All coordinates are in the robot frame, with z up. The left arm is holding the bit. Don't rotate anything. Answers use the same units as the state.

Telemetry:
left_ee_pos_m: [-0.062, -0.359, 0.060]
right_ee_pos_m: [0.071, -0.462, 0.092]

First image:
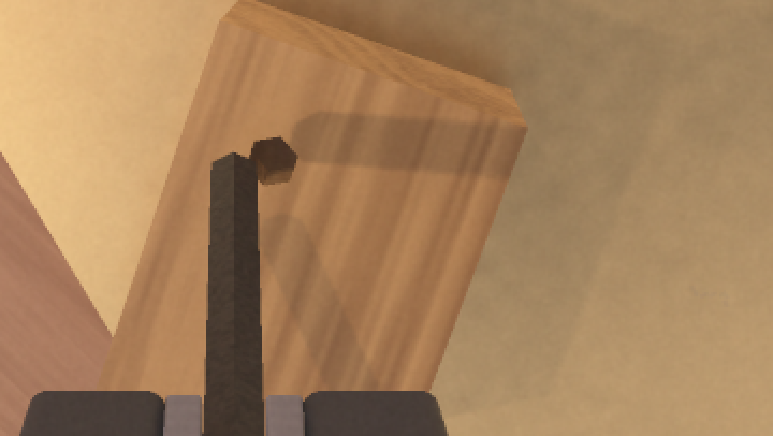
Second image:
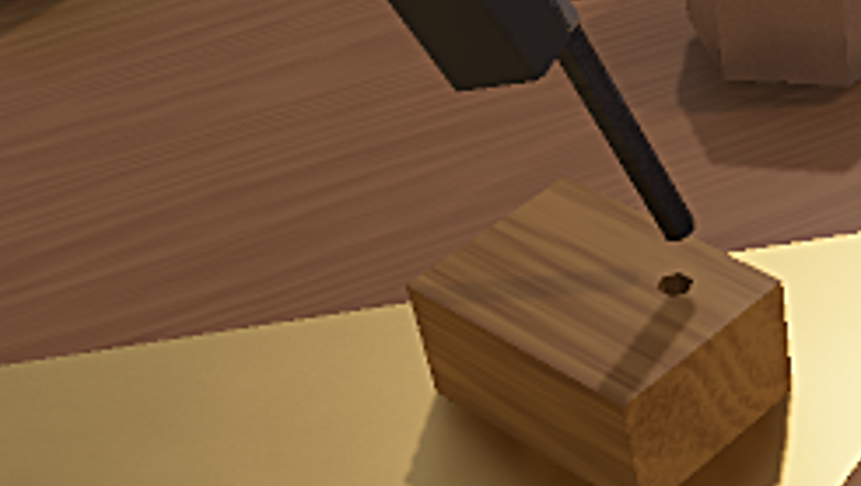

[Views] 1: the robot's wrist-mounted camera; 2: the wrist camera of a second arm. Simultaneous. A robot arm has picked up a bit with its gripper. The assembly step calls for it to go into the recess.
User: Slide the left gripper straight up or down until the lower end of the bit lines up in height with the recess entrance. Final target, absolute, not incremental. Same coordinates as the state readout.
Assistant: [-0.062, -0.359, 0.053]

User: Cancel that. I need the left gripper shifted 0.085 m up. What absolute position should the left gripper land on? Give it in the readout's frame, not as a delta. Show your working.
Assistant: Now at [-0.062, -0.359, 0.060]
Move by [0.000, 0.000, 0.085]
x: -0.062 + 0.000 = -0.062
y: -0.359 + 0.000 = -0.359
z: 0.060 + 0.085 = 0.145
Final answer: [-0.062, -0.359, 0.145]
